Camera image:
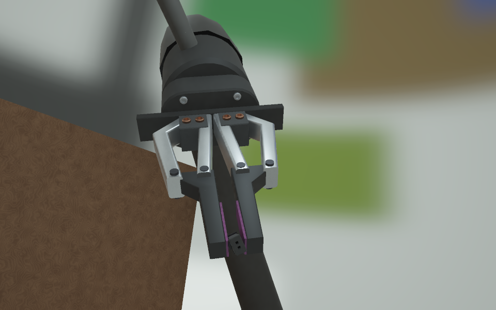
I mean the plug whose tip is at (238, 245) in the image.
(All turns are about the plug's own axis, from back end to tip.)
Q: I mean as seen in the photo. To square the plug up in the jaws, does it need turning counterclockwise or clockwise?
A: clockwise
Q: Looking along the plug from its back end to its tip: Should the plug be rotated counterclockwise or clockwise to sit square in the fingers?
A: counterclockwise
